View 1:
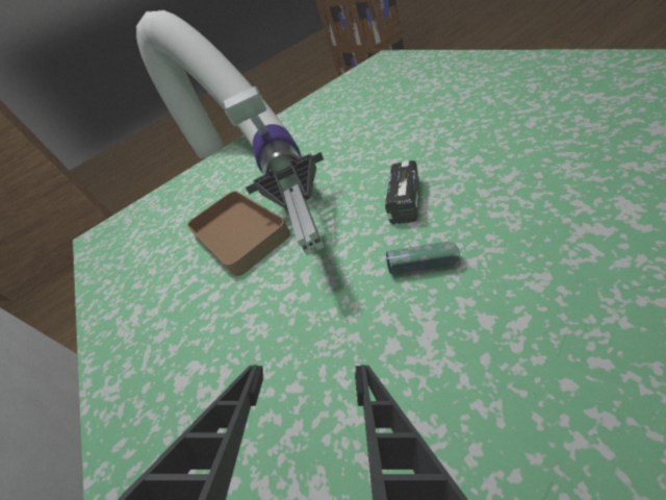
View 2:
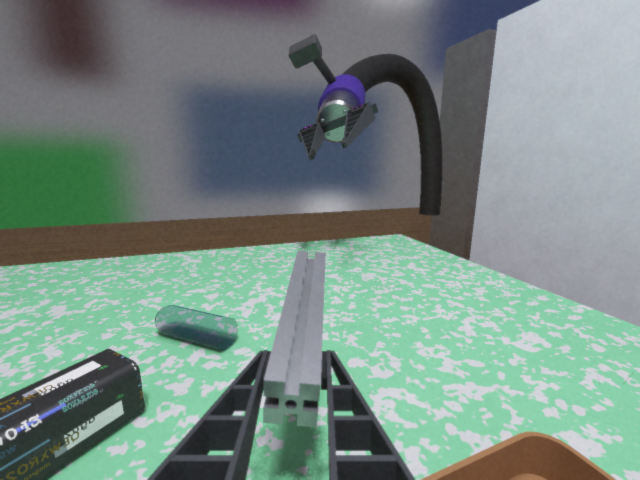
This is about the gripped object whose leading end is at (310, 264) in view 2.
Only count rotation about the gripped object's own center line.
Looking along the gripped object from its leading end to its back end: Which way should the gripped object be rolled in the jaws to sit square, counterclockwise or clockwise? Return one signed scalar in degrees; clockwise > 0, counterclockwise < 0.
4
